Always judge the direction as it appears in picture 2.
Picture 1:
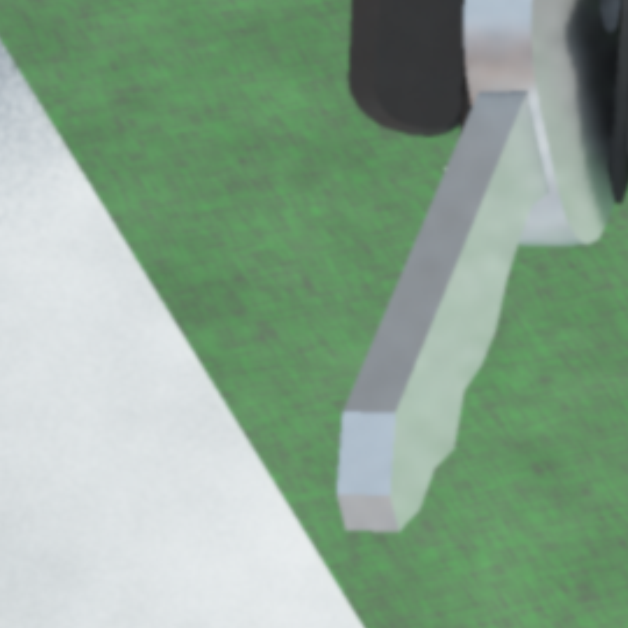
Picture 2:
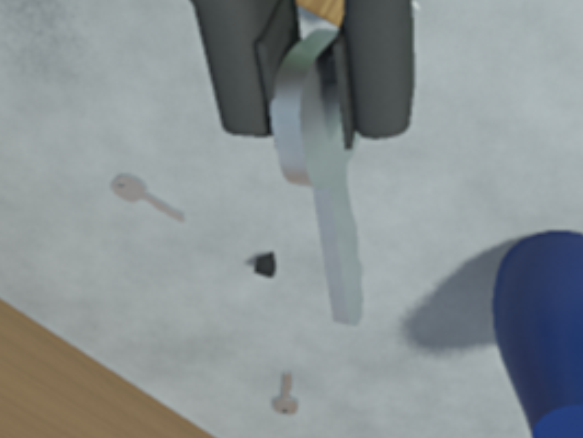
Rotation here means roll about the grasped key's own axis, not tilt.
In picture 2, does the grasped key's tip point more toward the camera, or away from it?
Away
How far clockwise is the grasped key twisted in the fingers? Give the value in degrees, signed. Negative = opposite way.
15
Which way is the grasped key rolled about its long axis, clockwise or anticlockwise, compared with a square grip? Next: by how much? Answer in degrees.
Clockwise, 15 deg
